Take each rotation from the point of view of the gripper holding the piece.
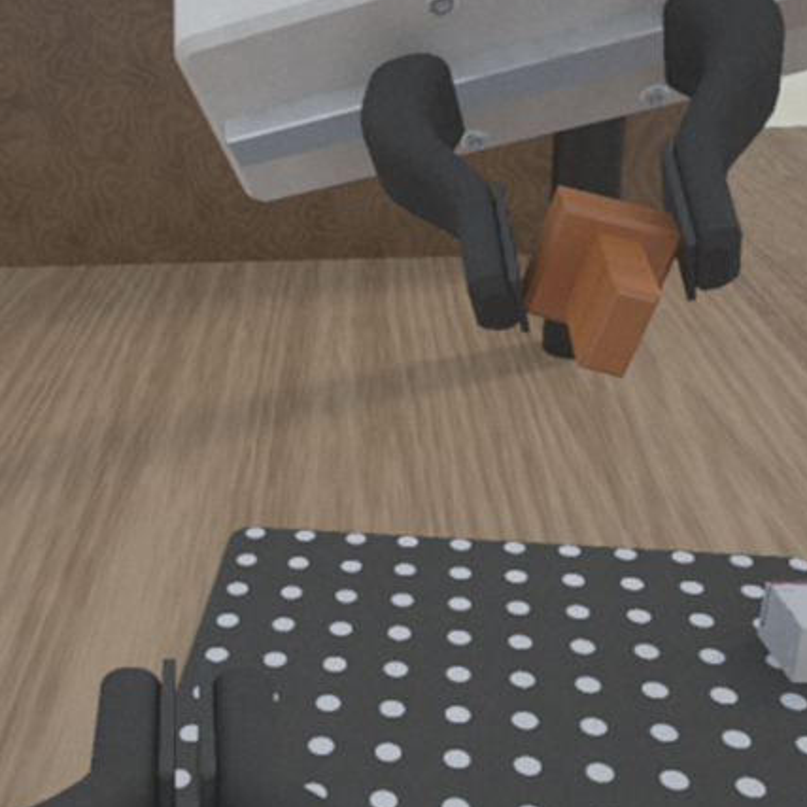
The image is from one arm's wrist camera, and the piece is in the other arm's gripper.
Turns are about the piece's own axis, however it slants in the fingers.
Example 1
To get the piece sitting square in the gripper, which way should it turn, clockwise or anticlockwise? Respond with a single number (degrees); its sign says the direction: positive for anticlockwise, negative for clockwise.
-29
